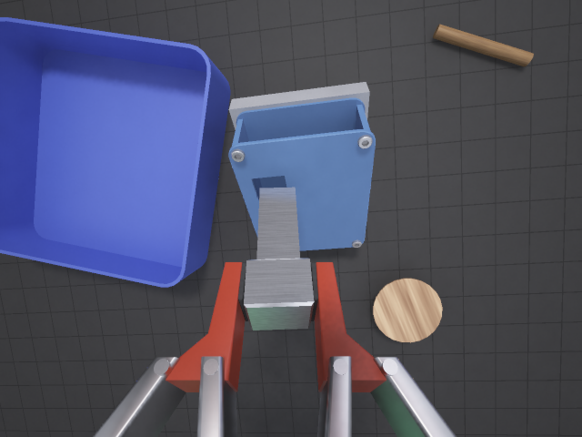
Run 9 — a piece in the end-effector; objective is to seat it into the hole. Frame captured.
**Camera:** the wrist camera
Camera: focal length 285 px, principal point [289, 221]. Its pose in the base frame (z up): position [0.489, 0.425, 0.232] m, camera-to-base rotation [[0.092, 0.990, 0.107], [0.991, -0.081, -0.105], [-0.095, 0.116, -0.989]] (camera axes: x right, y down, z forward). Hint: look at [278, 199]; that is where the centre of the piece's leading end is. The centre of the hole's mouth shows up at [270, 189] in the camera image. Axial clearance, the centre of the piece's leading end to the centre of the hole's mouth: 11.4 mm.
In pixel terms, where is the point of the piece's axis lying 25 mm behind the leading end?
[278, 236]

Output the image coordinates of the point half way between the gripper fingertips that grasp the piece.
[279, 275]

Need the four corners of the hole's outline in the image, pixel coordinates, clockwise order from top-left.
[251, 178], [284, 175], [289, 199], [258, 202]

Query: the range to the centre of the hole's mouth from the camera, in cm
16.5 cm

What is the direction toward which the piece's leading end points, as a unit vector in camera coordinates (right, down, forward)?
[-0.04, -0.77, 0.64]

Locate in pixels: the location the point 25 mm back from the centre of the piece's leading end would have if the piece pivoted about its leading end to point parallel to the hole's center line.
[276, 236]

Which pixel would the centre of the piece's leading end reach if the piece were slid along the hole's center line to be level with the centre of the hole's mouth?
[278, 184]

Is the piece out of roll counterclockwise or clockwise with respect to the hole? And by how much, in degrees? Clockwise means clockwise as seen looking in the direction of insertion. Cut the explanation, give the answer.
8° clockwise

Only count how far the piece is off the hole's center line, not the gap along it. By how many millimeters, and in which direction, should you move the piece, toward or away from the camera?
4.0 mm away from the camera

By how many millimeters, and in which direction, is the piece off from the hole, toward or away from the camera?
4.0 mm toward the camera

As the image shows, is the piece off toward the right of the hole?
Yes

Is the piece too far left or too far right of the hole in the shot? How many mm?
Right, 4.3 mm

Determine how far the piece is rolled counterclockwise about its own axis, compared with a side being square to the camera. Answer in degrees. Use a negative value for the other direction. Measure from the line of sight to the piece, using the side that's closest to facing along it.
+1

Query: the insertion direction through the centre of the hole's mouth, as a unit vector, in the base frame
[-0.69, 0.00, -0.73]

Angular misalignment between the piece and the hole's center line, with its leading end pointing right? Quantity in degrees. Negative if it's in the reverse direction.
-2

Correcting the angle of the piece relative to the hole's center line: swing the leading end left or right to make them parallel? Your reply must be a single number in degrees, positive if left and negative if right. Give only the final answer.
-2

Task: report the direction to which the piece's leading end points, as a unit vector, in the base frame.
[-0.69, -0.04, -0.72]
